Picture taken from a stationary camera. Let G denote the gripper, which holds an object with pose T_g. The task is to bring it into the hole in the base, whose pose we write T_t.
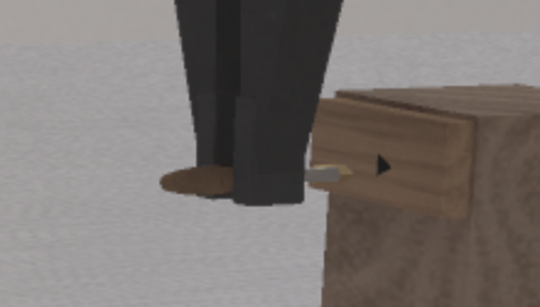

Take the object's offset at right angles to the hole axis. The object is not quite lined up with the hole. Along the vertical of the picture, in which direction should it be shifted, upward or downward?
Upward
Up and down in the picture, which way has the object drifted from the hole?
Down
